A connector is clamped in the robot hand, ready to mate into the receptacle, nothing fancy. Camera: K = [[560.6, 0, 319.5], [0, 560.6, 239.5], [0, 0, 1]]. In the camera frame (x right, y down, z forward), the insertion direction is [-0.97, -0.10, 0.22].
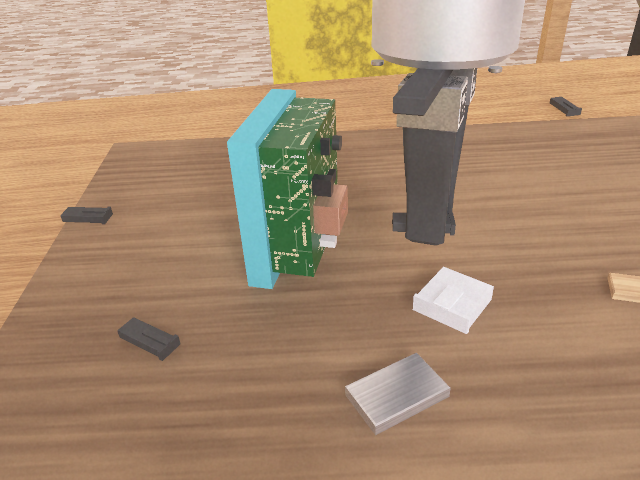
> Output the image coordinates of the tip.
[392, 221]

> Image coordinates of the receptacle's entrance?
[343, 210]

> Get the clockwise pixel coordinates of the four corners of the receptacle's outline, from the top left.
[345, 199], [345, 209], [341, 221], [341, 211]

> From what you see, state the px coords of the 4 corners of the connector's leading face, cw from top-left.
[392, 211], [393, 222], [392, 231], [392, 220]

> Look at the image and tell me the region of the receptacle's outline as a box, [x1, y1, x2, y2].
[341, 199, 345, 221]

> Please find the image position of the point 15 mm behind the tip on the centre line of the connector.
[424, 222]

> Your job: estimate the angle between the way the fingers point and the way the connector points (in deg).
91

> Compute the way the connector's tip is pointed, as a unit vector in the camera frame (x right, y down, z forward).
[-1.00, -0.04, 0.09]

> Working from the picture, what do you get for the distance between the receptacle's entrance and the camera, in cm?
27.5 cm

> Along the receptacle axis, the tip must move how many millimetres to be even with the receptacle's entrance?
25 mm

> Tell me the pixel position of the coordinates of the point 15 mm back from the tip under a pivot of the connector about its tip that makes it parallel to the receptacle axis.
[424, 224]

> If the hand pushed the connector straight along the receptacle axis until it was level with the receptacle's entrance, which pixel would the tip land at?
[341, 216]

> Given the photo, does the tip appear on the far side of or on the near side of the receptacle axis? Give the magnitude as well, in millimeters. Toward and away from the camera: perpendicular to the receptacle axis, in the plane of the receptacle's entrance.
Hard to tell from this view: somewhere between 14 mm to the near side and 2 mm to the near side. I'd look again from closer, or from another side.

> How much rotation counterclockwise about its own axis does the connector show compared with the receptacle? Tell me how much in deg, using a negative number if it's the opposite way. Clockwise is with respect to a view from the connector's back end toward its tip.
-4

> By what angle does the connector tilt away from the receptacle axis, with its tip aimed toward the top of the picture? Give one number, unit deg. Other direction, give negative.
-3

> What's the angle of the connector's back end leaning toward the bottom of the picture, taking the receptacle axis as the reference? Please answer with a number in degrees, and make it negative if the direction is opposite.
-3

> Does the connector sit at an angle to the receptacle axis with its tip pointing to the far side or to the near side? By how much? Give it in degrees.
8 degrees to the near side

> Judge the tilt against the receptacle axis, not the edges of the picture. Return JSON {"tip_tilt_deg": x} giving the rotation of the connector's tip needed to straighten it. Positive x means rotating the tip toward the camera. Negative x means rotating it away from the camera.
{"tip_tilt_deg": -8}

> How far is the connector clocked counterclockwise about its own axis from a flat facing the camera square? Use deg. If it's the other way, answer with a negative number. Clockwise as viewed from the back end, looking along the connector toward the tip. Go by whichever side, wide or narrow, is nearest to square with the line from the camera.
29

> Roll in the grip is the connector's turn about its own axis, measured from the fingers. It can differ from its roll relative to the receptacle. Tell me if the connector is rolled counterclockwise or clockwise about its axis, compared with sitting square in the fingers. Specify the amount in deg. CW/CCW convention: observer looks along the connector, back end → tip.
0 degrees

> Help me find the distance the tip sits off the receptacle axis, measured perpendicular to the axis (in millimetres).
6
